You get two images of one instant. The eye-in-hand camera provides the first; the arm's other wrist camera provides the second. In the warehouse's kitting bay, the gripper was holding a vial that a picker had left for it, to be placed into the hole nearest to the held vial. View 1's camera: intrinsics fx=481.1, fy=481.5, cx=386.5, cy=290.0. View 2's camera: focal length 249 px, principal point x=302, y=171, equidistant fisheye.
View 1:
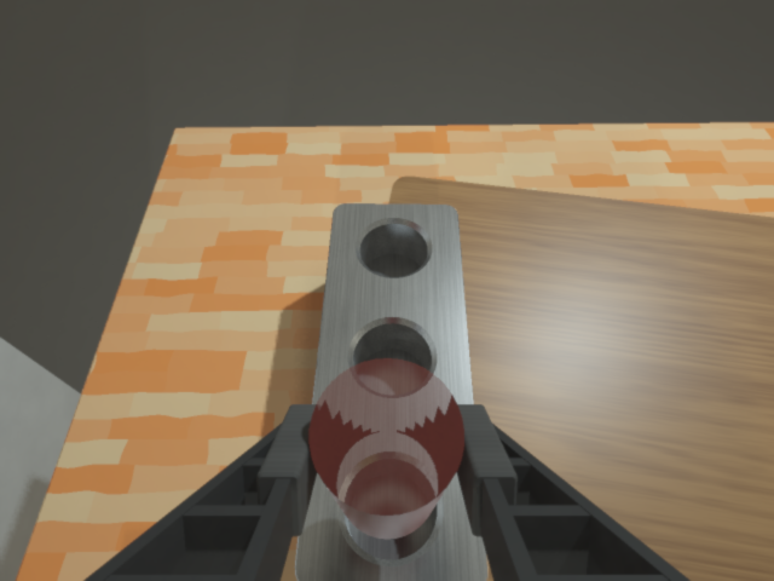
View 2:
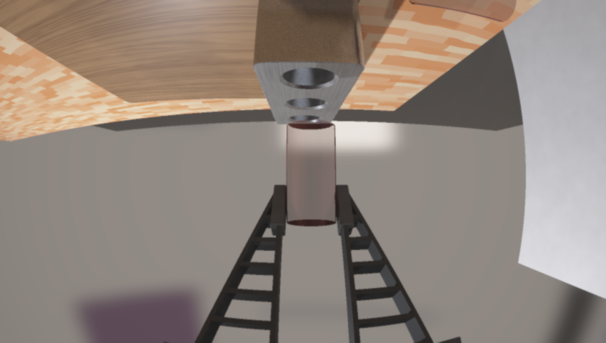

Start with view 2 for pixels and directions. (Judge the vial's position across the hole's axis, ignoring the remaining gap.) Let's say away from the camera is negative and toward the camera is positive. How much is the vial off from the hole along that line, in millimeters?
-1 mm

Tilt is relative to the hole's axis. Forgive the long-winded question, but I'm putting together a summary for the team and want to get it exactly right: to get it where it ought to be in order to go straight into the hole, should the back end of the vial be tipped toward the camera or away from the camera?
Away

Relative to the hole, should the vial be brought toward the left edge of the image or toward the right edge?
It should be brought toward the left edge.

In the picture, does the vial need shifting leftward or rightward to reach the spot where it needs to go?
It needs shifting leftward.

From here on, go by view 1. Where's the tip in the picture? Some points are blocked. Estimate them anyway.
x=387, y=483

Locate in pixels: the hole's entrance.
x=390, y=505

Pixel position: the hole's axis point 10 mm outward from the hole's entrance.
x=390, y=499

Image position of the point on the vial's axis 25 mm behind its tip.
x=387, y=465

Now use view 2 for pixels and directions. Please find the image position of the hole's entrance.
x=308, y=79

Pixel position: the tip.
x=310, y=124

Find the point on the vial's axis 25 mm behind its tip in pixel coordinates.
x=311, y=167

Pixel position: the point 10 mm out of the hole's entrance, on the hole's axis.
x=309, y=94

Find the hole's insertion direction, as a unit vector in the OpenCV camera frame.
[0.00, -1.00, 0.01]

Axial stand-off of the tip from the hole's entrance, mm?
28 mm

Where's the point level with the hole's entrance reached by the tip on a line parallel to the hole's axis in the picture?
x=310, y=80

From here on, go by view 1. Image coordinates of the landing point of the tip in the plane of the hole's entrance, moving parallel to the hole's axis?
x=387, y=501
